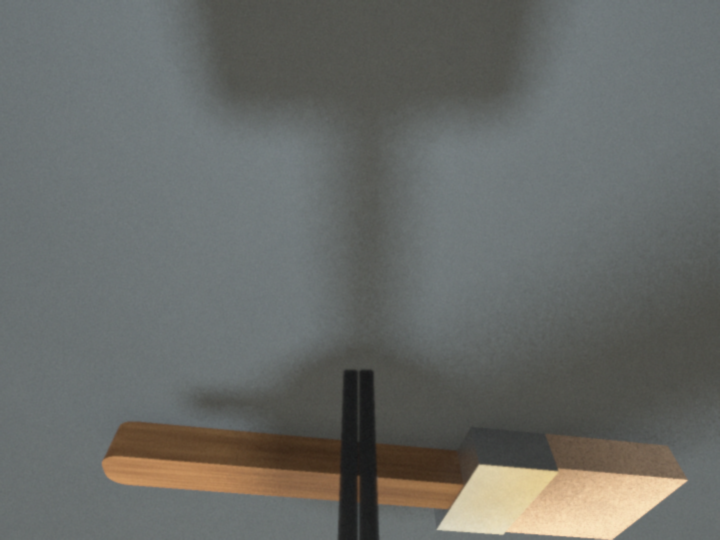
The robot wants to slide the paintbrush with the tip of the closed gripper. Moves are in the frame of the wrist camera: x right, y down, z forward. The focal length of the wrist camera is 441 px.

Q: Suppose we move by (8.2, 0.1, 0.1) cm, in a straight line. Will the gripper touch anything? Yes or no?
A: No
